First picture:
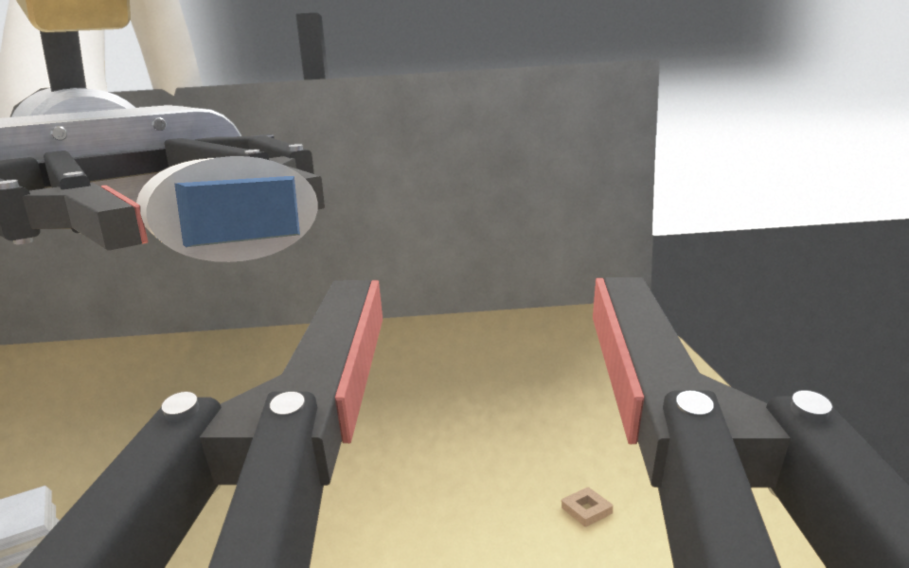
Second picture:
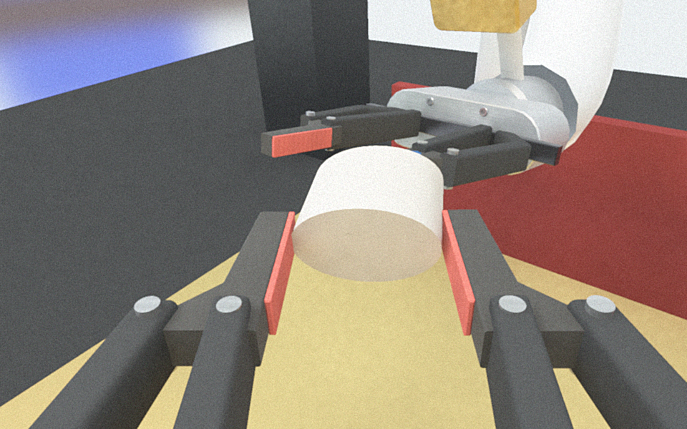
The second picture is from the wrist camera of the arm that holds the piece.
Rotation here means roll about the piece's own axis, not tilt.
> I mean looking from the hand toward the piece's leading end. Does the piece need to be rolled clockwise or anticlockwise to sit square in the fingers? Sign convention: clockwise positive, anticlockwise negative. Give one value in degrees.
5

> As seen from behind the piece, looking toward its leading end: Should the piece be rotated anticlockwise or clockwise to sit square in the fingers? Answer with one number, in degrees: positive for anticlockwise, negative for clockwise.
-5

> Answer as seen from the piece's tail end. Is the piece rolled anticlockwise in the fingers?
yes
